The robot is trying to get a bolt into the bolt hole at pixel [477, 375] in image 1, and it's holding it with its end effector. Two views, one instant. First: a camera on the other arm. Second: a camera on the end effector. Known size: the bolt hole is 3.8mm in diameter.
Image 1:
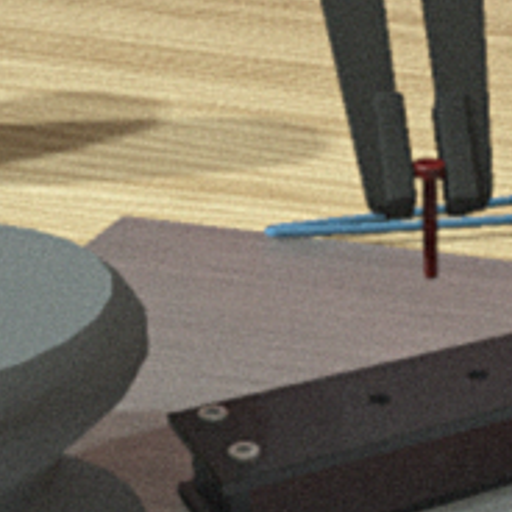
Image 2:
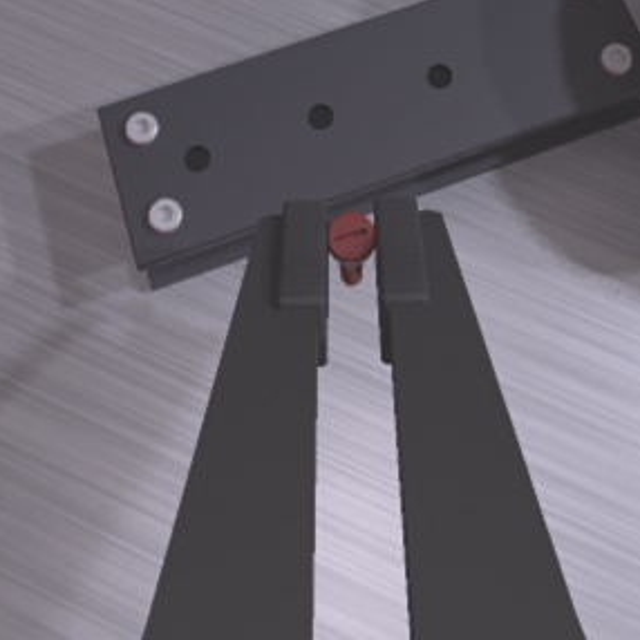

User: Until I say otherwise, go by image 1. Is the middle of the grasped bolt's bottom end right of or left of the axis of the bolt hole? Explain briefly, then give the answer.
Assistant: Bottom at (430, 276), bolt hole at (477, 375)
Gap along the axis ≈ 8.2 mm
Pushed straight in, it lands at (431, 317)
Its miss has a component of 46.2 px left
Scale that way ≈ 5.66 px/mm
Offset = 46.2 / 5.66 = 8.2 mm
Answer: Left
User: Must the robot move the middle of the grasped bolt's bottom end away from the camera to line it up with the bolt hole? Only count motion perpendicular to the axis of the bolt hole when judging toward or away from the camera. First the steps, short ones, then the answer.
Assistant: Image 1: bottom at (430, 276), bolt hole at (477, 375)
Image 2: bottom at (351, 274), bolt hole at (320, 116)
Let g be the gap along the axis, d the offset away from image 1's camera, and s the offset to the right in image 1
s ≈ -8.2 mm
In image 1 it looks 17.8 mm out along the axis: 0.88 g + 0.47 d + 0.01 s = 17.8
In image 2 it looks -20.2 mm out along the axis: 0.31 g - 0.92 d + 0.23 s = -20.2
Solving: g = 8.2 mm, d = 22.7 mm
Answer: No
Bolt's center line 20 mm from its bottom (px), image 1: (429, 170)
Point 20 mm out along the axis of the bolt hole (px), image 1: (478, 267)
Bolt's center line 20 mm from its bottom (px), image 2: (351, 239)
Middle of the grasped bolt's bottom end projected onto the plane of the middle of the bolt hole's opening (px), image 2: (351, 287)
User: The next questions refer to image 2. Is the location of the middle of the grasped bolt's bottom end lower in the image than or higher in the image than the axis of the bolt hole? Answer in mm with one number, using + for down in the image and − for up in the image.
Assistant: +23.5
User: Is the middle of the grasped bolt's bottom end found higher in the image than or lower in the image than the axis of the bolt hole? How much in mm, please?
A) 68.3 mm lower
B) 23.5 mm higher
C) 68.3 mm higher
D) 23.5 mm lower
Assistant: D
